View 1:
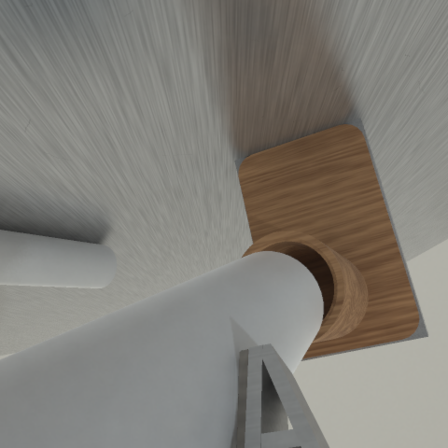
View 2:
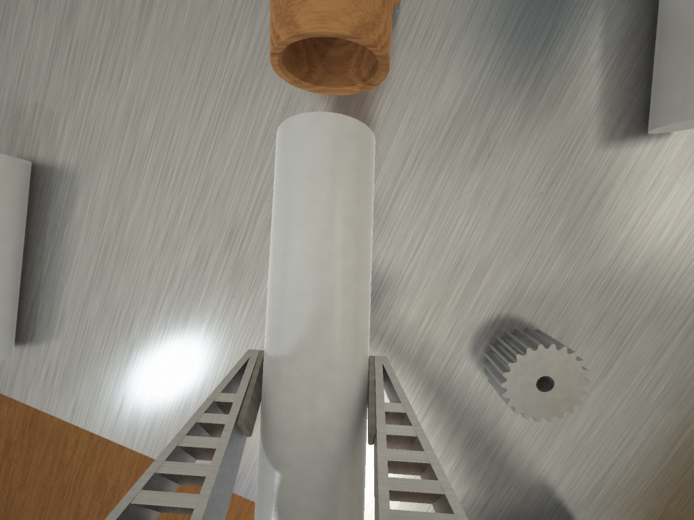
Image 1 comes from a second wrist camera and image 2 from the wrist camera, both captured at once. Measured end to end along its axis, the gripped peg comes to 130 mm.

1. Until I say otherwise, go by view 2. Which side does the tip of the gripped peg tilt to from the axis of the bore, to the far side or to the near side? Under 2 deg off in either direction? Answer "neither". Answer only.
Far side

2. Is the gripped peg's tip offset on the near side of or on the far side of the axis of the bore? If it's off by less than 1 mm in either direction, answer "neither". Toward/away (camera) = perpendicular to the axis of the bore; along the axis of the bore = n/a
Near side

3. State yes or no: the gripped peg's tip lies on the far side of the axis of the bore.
No

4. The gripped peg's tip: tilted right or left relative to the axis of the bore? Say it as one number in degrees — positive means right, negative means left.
+0.8
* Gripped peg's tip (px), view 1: [269, 304]
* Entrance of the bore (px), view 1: [286, 287]
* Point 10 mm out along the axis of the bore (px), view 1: [277, 285]
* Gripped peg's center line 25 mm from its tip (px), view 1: [243, 326]
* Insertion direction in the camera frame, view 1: [0.38, 0.21, 0.90]
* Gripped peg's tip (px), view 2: [326, 141]
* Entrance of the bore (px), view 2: [330, 69]
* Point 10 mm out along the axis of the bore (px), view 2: [329, 103]
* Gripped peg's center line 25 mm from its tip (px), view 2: [323, 220]
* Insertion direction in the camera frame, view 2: [0.04, -0.99, -0.16]
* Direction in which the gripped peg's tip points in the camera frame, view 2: [0.04, -1.00, 0.08]
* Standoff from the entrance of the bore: 23.2 mm
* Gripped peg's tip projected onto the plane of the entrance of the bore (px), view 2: [328, 59]
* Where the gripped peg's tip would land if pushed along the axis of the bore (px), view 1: [290, 306]

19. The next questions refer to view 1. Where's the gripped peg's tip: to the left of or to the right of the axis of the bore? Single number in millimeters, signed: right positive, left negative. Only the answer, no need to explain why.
+1.1
